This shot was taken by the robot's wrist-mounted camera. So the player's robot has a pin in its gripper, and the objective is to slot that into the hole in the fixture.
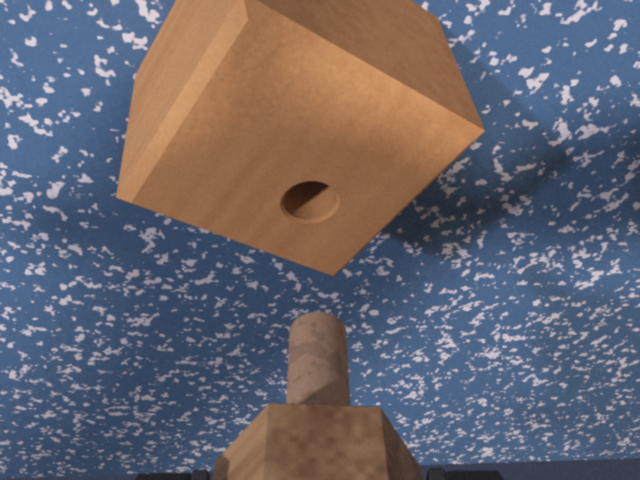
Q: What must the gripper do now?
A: Tilt the pin's back end 4° to the right and 13° further from the camera, pivoting on its leading end. Shift the pin 1.1 mm to the right and 1.5 mm further from the camera. Then slide it straight in.
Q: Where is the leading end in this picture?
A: (317, 333)
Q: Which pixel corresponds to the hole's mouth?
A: (310, 202)
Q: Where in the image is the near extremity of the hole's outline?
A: (307, 183)
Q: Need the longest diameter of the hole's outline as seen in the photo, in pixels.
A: 54 px
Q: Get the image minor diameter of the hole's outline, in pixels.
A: 38 px
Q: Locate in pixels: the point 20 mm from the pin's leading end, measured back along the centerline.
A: (318, 463)
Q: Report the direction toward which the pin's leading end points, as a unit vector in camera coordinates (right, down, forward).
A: [-0.01, -0.58, 0.81]
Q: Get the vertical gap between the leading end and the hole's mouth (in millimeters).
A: 25.8 mm
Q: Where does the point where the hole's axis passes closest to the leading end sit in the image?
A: (326, 338)
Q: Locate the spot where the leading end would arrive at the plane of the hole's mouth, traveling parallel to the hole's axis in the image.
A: (302, 197)
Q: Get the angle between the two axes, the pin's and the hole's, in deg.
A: 13°
